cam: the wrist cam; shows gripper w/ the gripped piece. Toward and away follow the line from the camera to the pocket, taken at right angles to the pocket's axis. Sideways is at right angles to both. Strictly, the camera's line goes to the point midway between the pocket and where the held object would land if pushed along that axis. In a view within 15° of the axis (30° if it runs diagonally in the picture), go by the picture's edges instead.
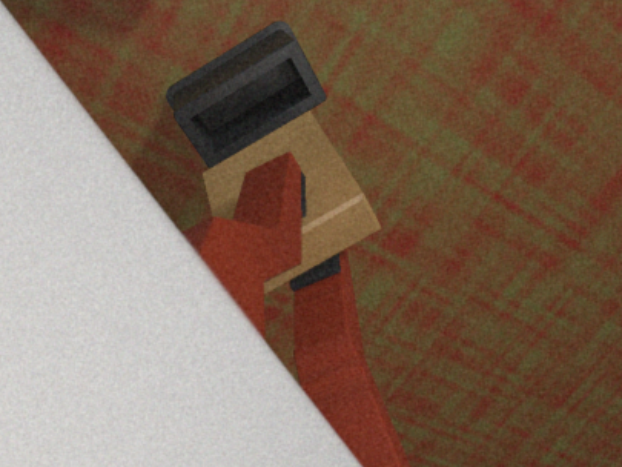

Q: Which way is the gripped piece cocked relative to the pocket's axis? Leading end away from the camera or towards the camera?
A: Towards
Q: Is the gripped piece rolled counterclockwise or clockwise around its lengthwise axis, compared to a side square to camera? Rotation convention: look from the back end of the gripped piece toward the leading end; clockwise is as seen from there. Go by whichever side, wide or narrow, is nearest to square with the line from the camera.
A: Counterclockwise
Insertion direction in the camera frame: [-0.20, -0.42, 0.89]
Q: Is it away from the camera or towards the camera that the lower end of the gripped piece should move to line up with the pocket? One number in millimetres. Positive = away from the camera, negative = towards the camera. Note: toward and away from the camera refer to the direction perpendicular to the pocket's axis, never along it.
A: -6
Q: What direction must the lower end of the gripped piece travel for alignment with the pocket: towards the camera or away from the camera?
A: Towards
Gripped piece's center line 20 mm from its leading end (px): (286, 205)
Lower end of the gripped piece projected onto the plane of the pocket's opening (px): (255, 132)
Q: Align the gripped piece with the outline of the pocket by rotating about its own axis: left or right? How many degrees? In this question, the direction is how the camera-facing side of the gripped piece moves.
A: 0 deg
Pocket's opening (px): (251, 106)
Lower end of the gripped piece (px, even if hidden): (265, 155)
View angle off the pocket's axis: 16 deg
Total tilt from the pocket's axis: 11 deg
